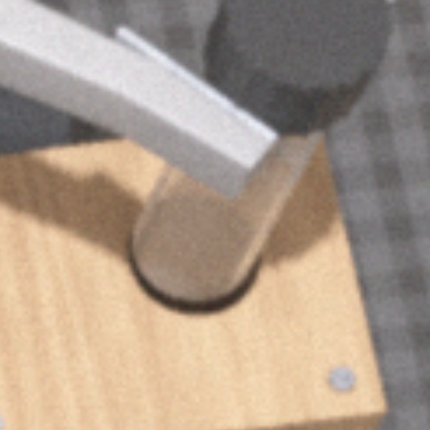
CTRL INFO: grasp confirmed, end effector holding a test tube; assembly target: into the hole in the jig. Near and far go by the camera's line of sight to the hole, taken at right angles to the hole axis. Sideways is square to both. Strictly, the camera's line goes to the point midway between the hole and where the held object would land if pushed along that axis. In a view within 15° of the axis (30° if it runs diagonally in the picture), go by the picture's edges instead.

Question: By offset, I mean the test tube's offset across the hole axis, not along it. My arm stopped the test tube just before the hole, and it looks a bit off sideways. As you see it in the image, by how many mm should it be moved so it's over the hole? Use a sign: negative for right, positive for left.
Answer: -0.8 mm
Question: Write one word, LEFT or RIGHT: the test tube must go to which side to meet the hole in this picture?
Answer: RIGHT
